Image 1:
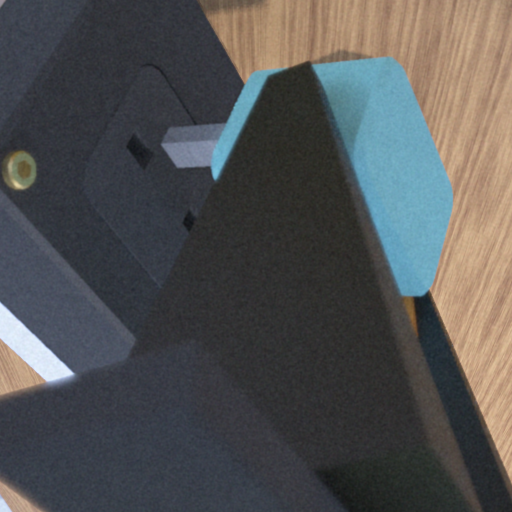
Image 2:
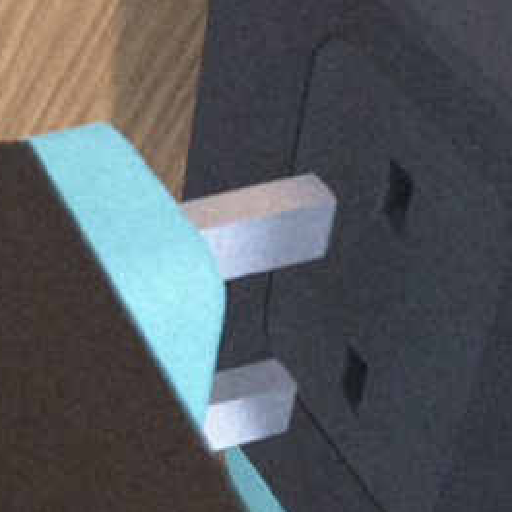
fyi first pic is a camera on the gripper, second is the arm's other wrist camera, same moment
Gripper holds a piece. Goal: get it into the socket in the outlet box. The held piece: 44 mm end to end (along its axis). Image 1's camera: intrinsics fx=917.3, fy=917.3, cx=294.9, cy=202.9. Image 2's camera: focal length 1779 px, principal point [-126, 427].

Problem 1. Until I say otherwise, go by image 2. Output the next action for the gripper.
It's lined up and straight, so guide it straight in.
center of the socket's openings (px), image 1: [168, 189]
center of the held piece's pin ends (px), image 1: [198, 187]
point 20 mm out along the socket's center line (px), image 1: [256, 185]
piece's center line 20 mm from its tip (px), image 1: [290, 184]
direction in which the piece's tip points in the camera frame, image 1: [-0.87, 0.02, 0.48]
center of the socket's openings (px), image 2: [370, 292]
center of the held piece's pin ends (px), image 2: [303, 307]
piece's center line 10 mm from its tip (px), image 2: [206, 331]
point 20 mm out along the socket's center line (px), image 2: [178, 339]
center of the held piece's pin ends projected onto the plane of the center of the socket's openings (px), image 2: [370, 291]
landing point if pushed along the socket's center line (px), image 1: [168, 188]
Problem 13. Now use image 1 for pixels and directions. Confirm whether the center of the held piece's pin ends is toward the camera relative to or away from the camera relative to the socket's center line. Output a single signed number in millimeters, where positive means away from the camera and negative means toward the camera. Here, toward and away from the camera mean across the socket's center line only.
0.1
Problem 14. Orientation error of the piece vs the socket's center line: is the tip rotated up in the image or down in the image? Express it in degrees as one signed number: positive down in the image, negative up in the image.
0
